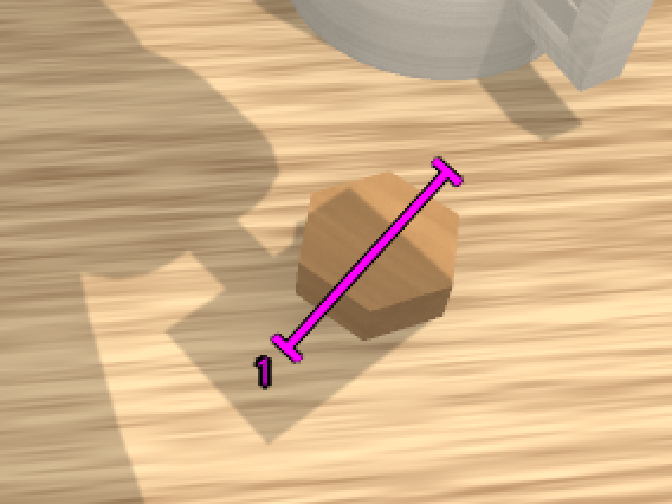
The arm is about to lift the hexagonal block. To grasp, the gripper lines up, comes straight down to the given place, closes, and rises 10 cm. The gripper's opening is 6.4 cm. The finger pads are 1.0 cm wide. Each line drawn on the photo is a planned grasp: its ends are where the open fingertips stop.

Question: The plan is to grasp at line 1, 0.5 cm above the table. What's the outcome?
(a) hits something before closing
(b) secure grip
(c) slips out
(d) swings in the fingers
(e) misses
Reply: b
